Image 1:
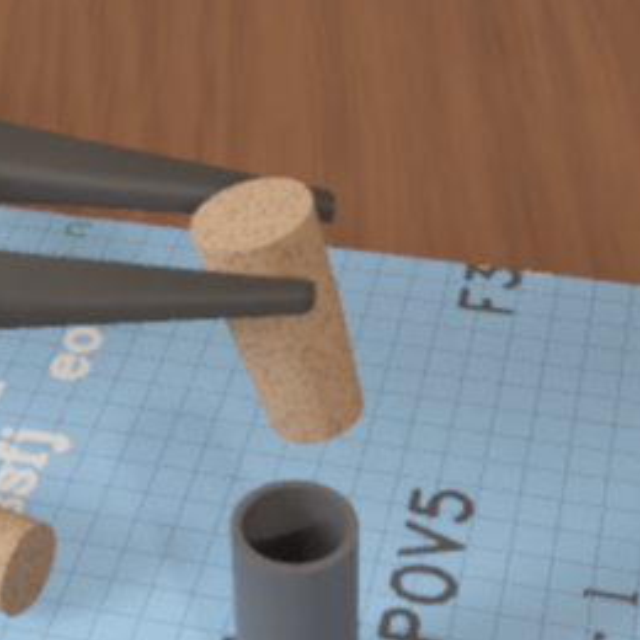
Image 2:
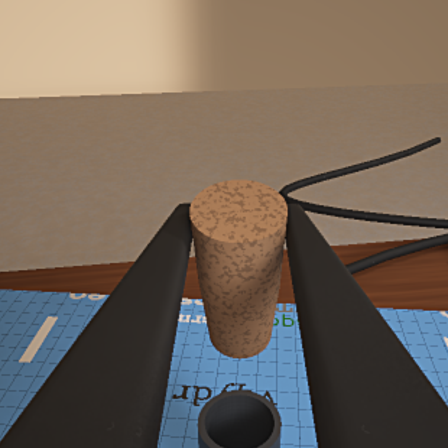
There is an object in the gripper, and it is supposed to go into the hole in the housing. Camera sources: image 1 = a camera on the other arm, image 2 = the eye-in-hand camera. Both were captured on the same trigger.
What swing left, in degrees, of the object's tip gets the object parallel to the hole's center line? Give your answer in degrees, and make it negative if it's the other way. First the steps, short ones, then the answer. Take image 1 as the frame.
Tip at [317, 412]
30 mm back along its center line: [269, 270]
If it were straight, that would be at [315, 271]
The difference has a component of 45.8 px left
At about 6.26 px/mm, that's 45.8 / 6.26 = 7.3 mm
Its upper end leans asin(7.3 / 30) = 14° that way, so its tip points right
Answer: +14
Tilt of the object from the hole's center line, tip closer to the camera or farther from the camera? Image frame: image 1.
Closer
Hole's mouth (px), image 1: [294, 524]
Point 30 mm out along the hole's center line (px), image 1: [291, 397]
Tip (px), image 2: [240, 331]
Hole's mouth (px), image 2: [239, 421]
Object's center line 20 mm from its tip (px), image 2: [239, 279]
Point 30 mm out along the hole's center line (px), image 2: [240, 334]
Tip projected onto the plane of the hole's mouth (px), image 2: [239, 408]
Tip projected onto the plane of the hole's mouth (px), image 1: [318, 527]
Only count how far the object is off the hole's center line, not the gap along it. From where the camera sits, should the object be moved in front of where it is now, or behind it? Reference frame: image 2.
in front
